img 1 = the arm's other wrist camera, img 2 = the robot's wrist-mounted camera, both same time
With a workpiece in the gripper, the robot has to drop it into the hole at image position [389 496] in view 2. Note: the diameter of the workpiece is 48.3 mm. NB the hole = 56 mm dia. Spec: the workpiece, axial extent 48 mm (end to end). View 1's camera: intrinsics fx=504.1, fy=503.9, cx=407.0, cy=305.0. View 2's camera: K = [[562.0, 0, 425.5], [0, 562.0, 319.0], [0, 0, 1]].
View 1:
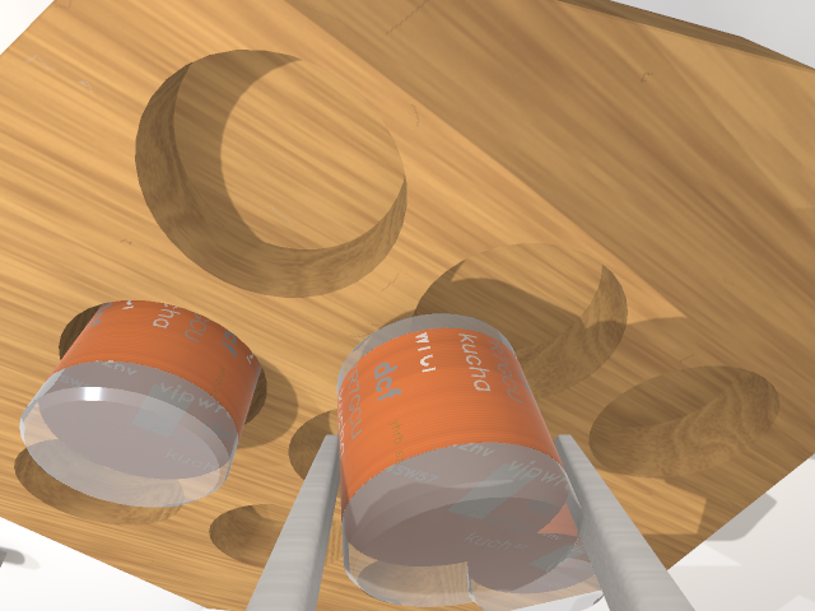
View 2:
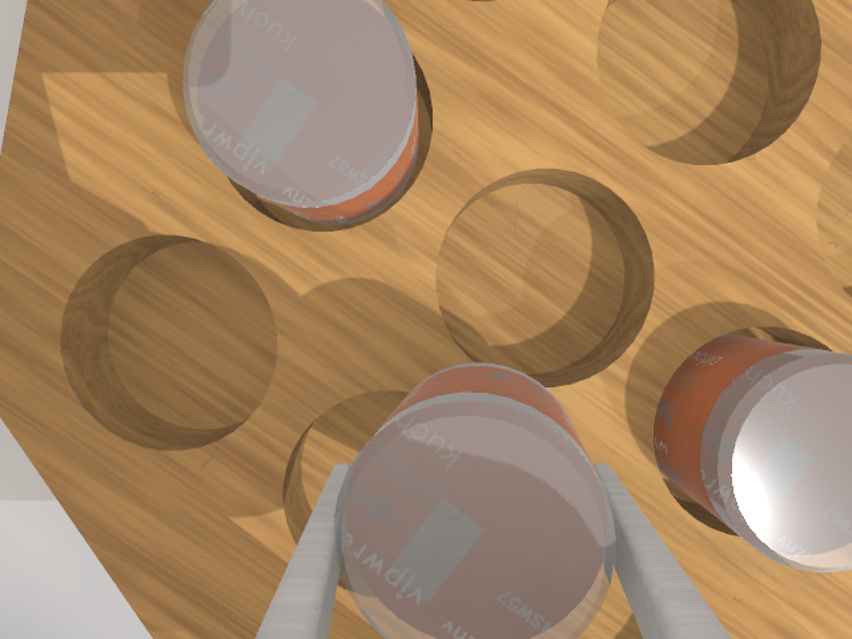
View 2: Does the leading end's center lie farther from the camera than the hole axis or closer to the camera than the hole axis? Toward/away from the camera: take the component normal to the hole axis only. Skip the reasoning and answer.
Closer
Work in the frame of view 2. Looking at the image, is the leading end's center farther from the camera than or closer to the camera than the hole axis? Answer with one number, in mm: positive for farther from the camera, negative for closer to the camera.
-11
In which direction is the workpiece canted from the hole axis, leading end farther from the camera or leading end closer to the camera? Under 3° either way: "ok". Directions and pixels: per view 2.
ok
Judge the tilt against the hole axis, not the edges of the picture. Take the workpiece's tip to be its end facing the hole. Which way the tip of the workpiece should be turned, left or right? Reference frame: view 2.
It should be turned to the left.
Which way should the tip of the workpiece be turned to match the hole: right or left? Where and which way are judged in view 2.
Left
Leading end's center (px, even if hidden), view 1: (426, 377)
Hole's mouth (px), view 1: (516, 333)
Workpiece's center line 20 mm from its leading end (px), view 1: (440, 439)
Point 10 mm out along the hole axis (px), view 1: (523, 361)
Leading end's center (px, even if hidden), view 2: (480, 456)
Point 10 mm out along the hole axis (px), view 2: (386, 511)
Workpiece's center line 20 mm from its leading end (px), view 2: (477, 484)
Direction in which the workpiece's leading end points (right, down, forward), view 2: [0.13, -0.07, 0.99]
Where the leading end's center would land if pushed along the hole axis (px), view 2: (479, 451)
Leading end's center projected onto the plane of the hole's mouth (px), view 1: (426, 365)
